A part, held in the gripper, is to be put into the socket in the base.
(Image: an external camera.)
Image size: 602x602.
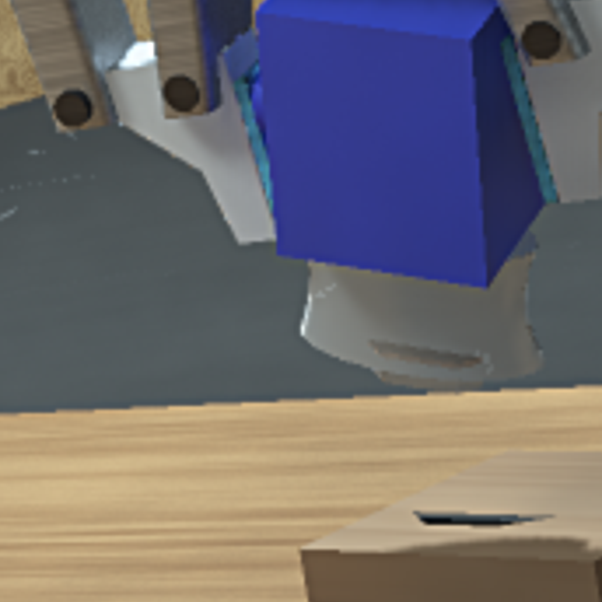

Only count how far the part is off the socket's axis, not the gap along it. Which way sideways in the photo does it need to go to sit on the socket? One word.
right
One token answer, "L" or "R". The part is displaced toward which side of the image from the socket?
L
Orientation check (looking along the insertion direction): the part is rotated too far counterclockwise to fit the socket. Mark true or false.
True
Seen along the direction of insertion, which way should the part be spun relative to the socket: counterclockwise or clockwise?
It should be spun clockwise.
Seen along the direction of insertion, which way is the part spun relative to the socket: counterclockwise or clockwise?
It's spun counterclockwise.
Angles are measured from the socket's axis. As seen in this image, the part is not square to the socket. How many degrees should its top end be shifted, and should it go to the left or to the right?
4 degrees, to the left
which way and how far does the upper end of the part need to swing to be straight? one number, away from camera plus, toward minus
+21°
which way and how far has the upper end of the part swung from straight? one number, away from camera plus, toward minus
-21°
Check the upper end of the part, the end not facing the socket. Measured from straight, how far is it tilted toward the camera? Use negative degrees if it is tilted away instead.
21°
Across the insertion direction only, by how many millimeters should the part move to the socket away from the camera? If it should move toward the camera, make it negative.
+5.5 mm
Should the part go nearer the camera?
No
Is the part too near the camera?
Yes
